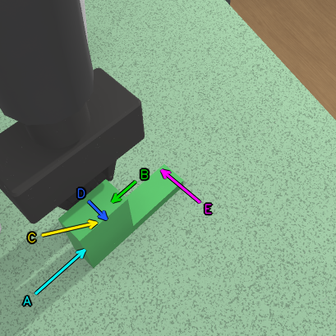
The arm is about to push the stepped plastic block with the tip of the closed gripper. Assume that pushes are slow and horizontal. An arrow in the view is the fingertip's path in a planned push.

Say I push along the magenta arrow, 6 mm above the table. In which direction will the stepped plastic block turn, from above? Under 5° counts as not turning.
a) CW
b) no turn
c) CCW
c
